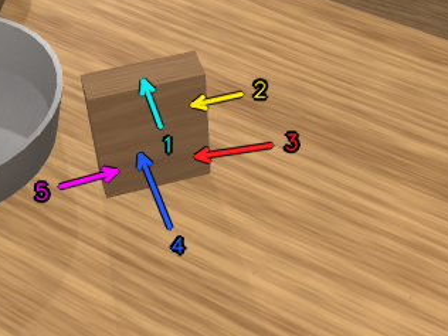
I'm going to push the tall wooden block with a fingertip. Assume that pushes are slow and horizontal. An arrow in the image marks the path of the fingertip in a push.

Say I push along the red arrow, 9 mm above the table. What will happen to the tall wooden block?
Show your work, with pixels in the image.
The push goes from [271, 145] to [196, 156].
In the image, it goes mostly left.
The center of mass is at [149, 126]. Projected to the push's height, it's at [153, 162].
The push's line passes through the center of mass.
Pushing left, through the center of mass, slides it with almost no turn.
Answer: It slides along with almost no turn.
